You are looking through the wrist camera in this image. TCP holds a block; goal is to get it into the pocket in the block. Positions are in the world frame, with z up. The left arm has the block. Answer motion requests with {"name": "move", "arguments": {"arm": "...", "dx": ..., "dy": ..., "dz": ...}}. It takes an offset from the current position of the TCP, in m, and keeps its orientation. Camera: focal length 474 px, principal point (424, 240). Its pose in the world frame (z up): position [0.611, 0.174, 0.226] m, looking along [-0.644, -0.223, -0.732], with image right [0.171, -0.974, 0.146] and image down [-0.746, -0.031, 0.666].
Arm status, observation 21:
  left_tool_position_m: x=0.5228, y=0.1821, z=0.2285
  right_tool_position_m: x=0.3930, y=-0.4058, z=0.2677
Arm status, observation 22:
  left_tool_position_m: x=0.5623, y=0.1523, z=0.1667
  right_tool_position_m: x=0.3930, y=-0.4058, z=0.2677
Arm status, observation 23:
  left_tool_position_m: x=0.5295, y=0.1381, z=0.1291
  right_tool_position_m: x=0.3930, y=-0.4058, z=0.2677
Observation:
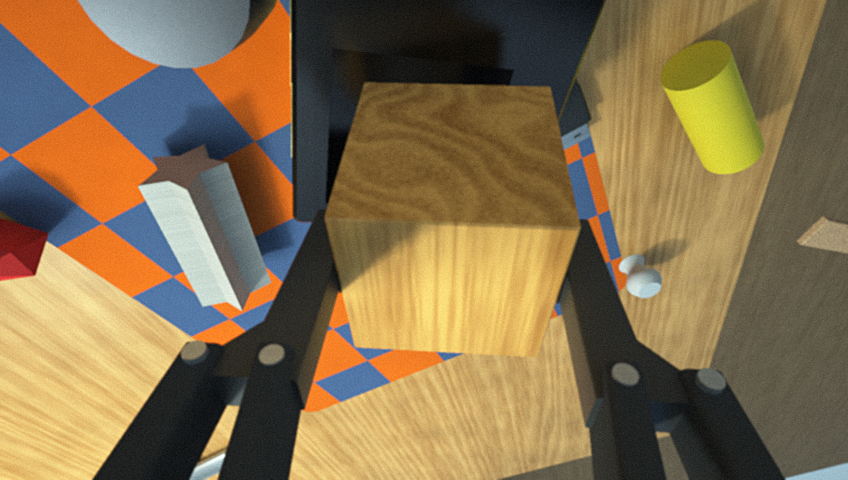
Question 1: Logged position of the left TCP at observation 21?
x=0.5228, y=0.1821, z=0.2285

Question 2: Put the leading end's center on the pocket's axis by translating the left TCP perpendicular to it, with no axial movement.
{"name": "move", "arguments": {"arm": "left", "dx": -0.0039, "dy": 0.0109, "dz": 0.0000}}
